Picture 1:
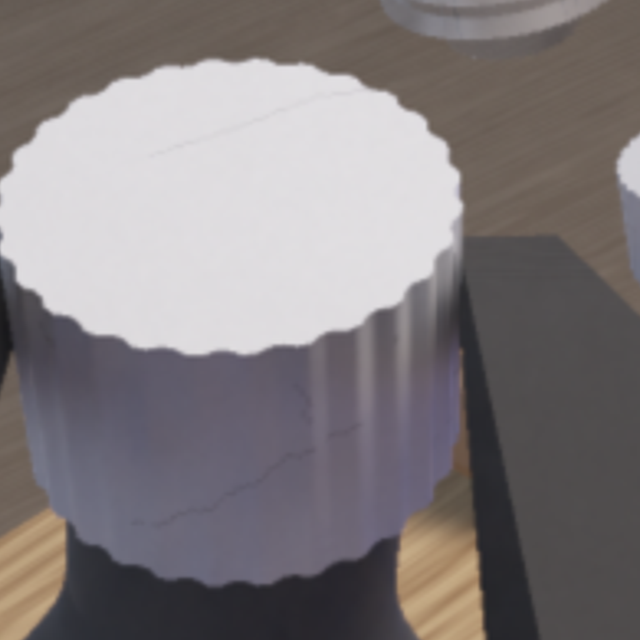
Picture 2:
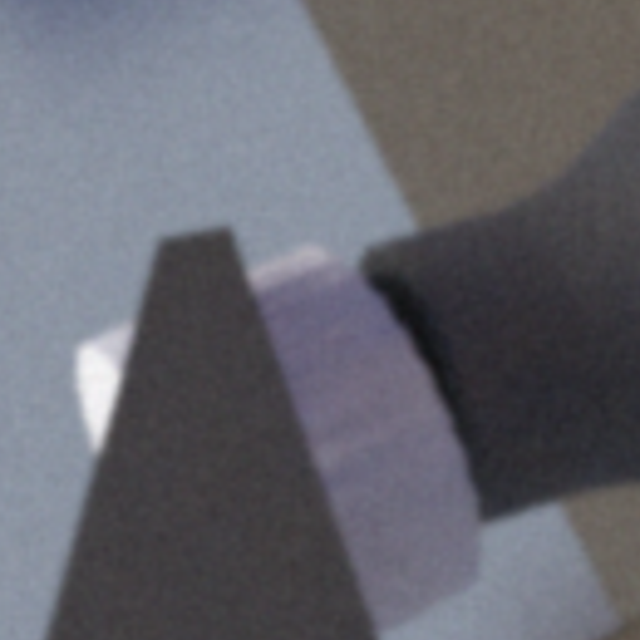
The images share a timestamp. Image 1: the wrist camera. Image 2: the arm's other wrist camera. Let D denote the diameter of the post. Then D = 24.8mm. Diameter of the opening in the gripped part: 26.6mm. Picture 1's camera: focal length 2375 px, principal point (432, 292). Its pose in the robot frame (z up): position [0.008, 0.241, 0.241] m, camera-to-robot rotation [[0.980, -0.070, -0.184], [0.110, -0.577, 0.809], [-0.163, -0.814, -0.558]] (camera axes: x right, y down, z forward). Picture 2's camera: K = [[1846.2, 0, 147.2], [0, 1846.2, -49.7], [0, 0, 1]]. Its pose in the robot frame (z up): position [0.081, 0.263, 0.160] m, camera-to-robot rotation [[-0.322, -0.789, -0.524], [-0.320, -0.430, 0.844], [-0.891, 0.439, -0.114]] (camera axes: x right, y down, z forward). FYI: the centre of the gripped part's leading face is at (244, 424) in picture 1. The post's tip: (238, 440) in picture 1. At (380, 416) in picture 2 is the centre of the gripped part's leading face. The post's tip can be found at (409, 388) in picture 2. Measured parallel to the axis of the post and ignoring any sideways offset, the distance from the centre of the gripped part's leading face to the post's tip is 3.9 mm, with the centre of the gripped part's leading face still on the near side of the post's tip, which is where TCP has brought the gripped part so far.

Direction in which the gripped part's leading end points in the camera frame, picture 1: [0.00, 0.75, 0.66]
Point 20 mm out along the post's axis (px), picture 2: (187, 455)
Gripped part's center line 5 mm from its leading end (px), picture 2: (328, 441)
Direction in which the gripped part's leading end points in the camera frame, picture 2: [0.90, -0.33, 0.29]
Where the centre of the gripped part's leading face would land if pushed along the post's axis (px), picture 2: (424, 403)
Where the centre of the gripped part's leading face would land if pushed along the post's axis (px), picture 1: (242, 467)
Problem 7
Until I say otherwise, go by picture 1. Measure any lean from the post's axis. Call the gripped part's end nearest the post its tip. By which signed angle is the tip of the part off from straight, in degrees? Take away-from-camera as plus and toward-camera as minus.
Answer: +6°
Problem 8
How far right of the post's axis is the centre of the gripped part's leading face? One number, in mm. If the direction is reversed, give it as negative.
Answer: 0.4
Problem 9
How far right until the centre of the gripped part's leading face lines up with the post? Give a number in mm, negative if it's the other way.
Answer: -0.4
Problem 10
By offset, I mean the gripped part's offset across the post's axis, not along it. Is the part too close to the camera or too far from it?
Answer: Too close
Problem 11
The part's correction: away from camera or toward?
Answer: Away from the camera.
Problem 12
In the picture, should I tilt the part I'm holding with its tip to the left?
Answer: Yes
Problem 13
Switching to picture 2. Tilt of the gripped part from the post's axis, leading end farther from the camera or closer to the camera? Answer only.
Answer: Farther
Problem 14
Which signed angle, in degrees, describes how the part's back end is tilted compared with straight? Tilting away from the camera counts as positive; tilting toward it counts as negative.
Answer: -2°
